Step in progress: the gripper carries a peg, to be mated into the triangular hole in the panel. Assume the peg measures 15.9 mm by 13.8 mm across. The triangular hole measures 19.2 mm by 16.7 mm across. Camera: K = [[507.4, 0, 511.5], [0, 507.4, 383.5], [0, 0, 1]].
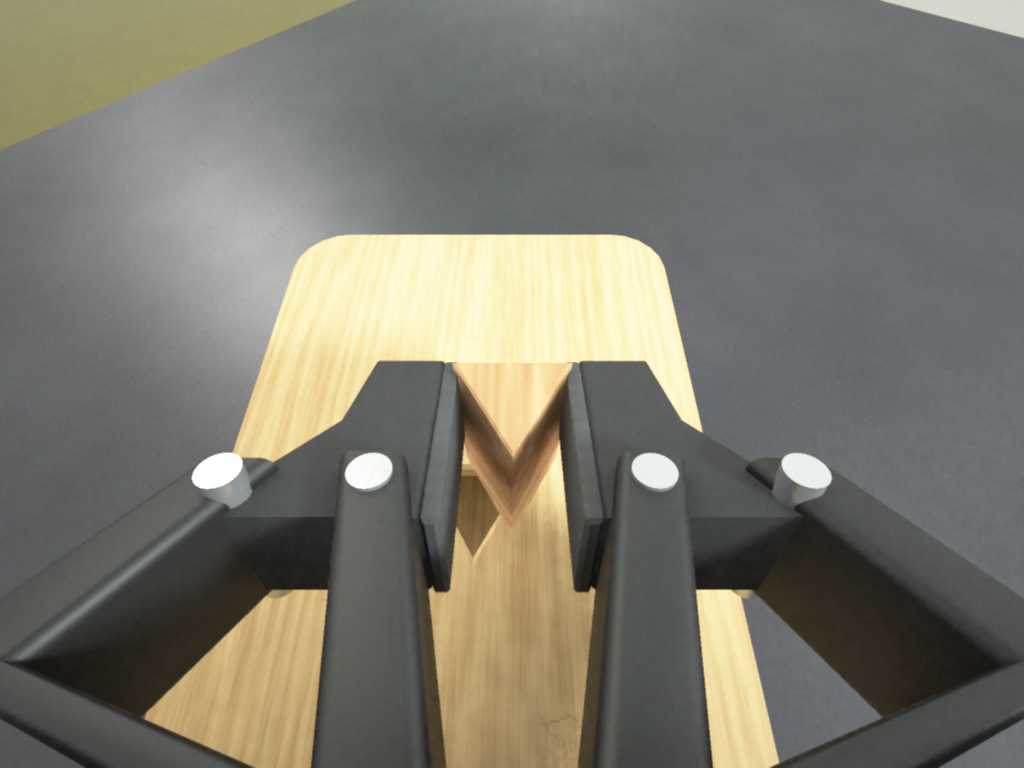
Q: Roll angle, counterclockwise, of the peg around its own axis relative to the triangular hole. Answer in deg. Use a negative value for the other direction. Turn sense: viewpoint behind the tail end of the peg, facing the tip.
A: 0.0
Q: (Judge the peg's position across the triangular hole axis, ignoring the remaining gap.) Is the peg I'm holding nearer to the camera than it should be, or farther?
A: It's nearer than it should be.
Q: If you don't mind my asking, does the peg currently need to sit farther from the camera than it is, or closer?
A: farther
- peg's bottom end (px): (511, 481)
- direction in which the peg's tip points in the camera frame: [-0.01, 0.56, 0.83]
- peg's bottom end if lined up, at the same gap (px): (472, 481)
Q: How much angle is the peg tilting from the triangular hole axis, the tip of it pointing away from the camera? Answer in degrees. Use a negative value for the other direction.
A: -1.0
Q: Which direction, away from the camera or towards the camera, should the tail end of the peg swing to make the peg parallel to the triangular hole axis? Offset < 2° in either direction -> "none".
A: none
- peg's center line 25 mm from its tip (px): (512, 405)
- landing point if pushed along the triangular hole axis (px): (511, 496)
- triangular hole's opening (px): (475, 495)
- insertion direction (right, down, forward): [0.00, 0.55, 0.84]
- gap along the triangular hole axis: 0.7 cm
